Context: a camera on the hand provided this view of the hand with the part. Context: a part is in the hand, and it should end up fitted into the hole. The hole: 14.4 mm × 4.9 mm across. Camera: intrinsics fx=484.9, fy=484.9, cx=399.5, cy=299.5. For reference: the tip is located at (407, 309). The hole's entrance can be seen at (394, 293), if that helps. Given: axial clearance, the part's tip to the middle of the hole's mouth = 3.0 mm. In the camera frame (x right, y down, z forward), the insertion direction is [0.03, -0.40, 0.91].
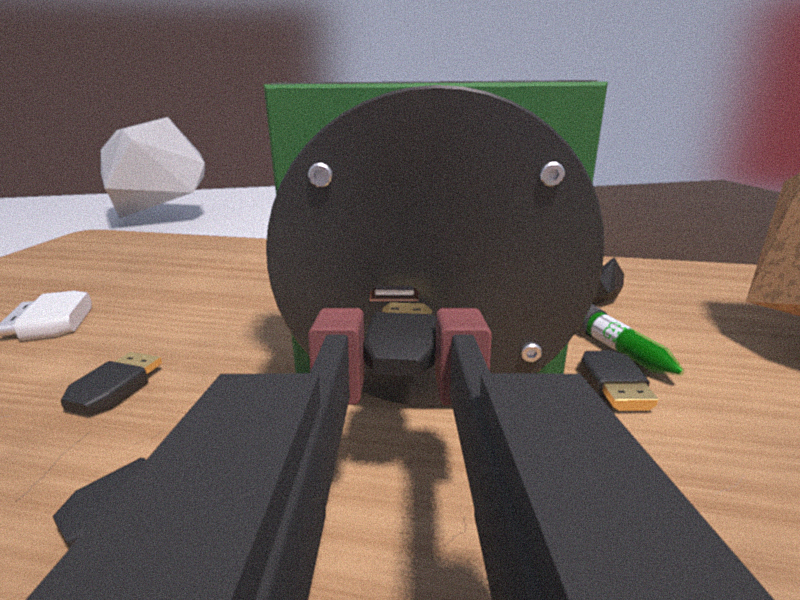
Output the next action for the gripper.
Swing the part's tail end 3.8 deg right, pivoting on its tip. Shift the part 4 mm left and 4 mm toward the camera. Then slide it straight in.
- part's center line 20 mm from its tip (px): (400, 343)
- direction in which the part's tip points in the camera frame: [0.09, -0.41, 0.91]
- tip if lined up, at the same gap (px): (394, 297)
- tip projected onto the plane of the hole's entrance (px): (407, 305)
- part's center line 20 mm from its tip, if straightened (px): (406, 343)
